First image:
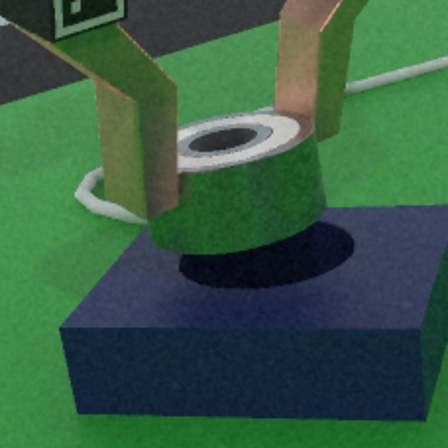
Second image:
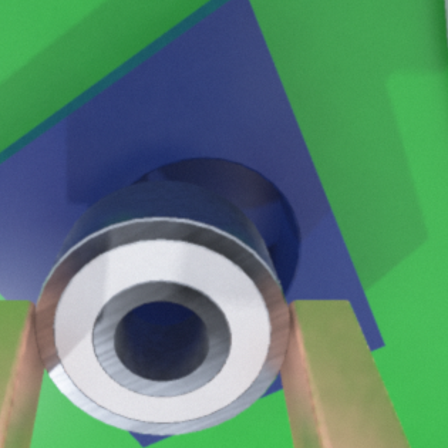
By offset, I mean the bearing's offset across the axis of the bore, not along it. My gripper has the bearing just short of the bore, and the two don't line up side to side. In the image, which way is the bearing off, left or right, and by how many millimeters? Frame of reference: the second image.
Left, 7 mm
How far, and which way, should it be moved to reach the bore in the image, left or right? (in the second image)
7 mm right
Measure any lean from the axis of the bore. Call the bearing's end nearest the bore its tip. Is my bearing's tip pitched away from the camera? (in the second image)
Yes.
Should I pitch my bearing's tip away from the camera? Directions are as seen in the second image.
No.
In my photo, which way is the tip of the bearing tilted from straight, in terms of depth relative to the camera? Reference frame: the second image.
Away from the camera
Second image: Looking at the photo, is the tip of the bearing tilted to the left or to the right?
To the right.
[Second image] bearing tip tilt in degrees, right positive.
2
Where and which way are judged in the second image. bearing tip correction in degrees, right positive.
-2
